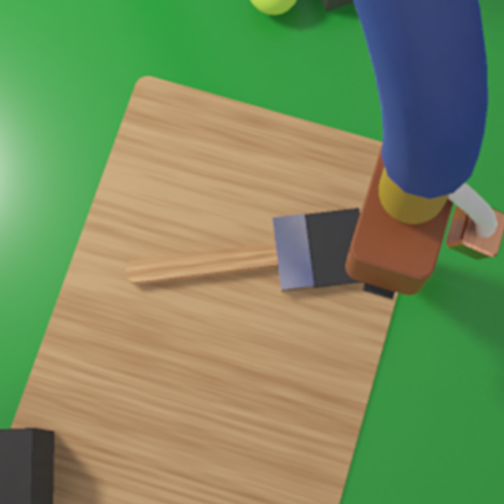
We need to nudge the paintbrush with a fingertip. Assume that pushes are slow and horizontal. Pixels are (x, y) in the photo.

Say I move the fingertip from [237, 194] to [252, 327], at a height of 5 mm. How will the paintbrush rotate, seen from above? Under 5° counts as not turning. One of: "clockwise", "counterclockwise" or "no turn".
counterclockwise
